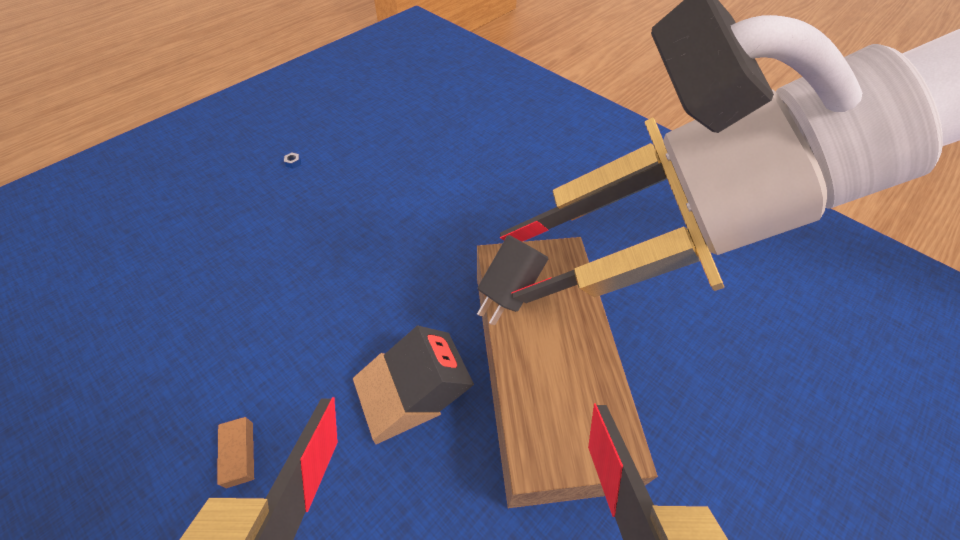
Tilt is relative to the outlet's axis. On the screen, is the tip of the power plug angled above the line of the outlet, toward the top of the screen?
No
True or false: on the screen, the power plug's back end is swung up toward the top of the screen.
True
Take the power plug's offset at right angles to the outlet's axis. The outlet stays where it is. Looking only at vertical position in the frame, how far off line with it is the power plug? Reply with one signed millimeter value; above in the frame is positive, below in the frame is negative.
-3 mm
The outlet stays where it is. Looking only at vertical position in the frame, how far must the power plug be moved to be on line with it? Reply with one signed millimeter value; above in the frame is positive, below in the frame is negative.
+3 mm
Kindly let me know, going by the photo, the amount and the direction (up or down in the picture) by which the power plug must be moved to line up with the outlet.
Up, 3 mm
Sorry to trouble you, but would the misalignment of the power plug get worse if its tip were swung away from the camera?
No
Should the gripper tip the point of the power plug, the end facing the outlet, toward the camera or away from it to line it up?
Away from it
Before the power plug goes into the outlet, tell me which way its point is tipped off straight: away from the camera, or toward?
Toward
